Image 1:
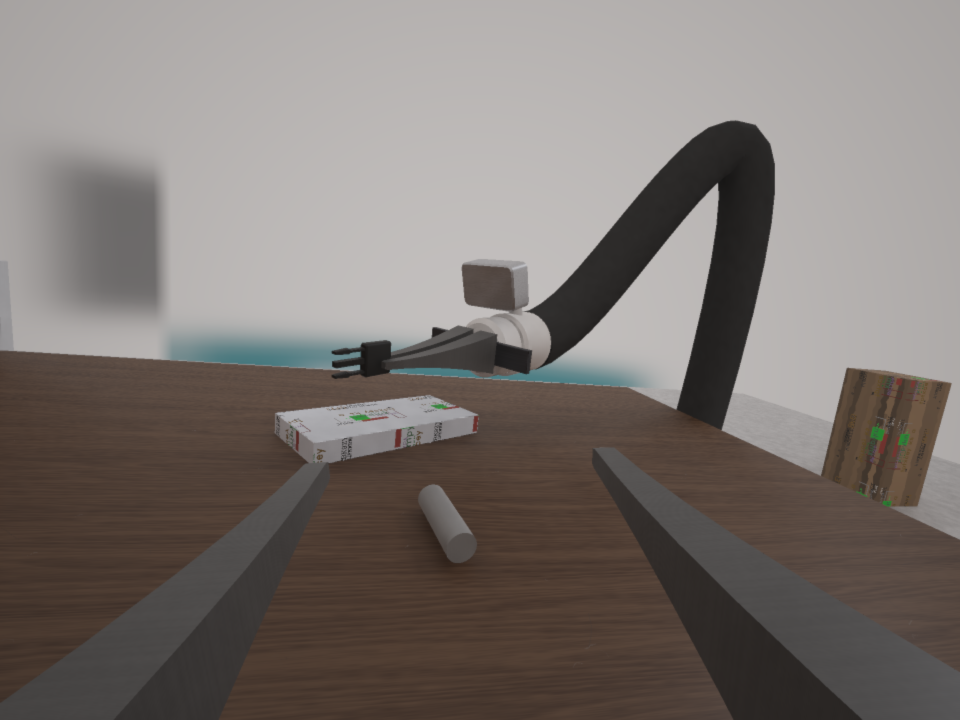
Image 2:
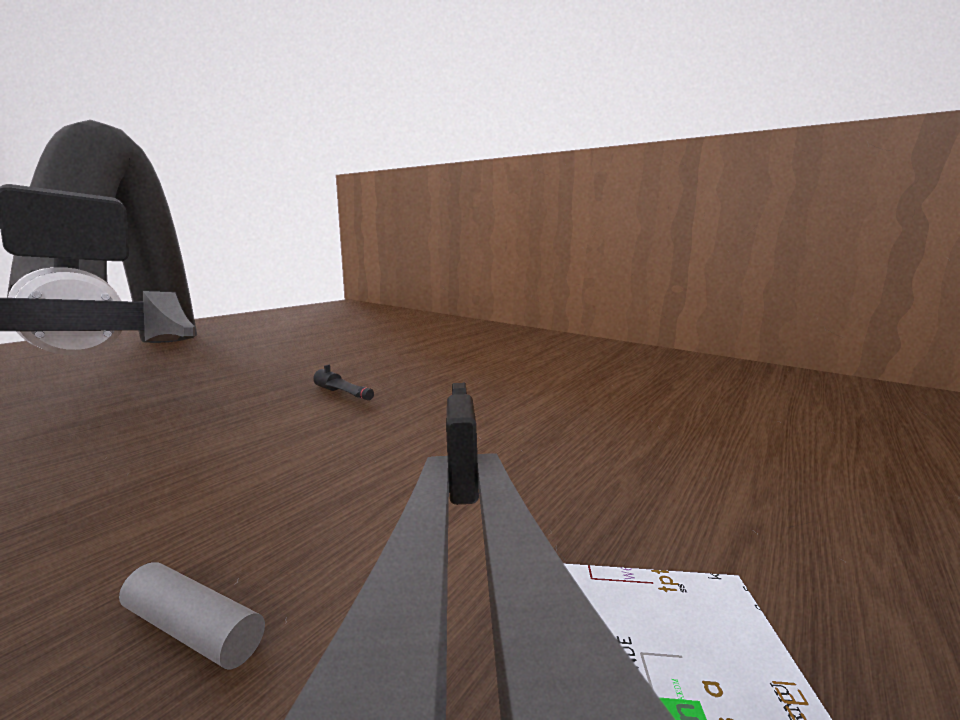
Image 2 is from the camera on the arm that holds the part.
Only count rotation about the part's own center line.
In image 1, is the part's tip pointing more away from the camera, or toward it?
Toward
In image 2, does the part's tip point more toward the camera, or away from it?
Away
